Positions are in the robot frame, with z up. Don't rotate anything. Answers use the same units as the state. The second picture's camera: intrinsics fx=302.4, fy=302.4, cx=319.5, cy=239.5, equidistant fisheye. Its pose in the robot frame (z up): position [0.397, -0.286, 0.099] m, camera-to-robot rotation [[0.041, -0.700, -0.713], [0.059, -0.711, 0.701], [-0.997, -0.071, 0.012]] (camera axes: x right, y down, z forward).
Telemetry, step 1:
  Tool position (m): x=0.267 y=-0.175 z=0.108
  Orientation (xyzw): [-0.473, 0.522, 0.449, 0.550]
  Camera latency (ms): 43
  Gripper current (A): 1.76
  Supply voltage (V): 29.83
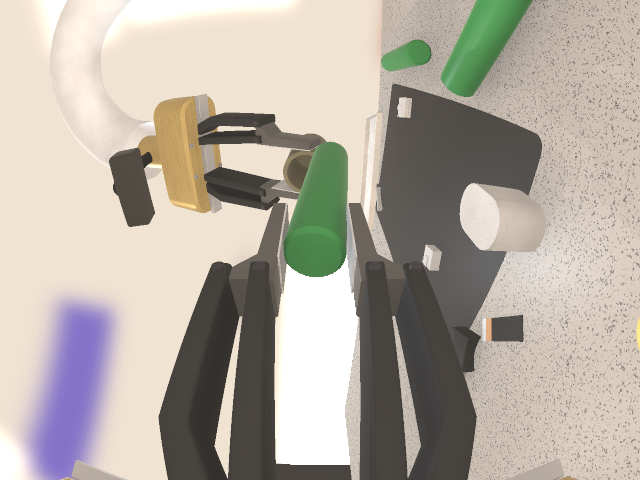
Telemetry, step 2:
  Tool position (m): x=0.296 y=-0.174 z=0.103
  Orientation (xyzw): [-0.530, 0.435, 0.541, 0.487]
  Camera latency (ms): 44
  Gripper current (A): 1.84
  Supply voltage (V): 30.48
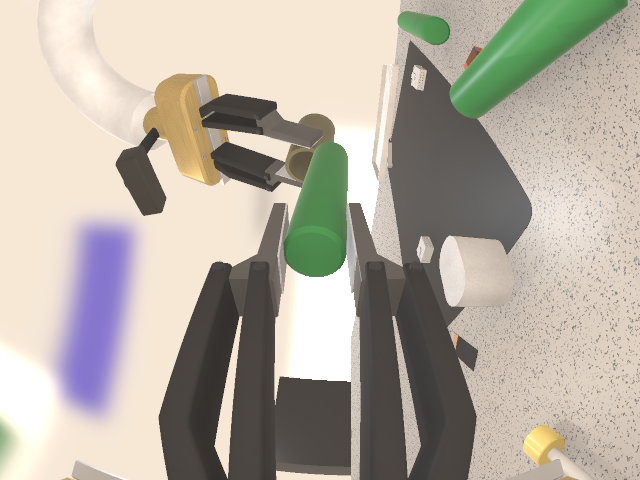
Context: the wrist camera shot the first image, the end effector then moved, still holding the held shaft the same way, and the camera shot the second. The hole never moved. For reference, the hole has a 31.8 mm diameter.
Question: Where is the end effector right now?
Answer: x=0.296 y=-0.174 z=0.103

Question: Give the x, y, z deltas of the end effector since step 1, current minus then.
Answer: x=0.029 y=0.001 z=-0.005

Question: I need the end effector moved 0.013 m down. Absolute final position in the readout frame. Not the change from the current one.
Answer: x=0.296 y=-0.174 z=0.090

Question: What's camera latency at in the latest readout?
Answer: 44 ms
